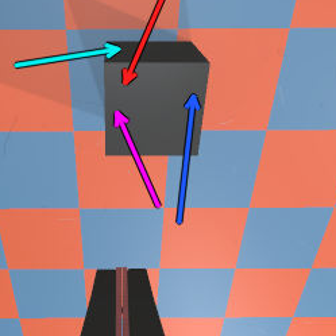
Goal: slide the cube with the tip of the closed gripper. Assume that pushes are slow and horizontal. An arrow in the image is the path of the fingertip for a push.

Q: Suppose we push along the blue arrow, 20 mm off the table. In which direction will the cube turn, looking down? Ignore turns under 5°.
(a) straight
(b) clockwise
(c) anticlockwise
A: c
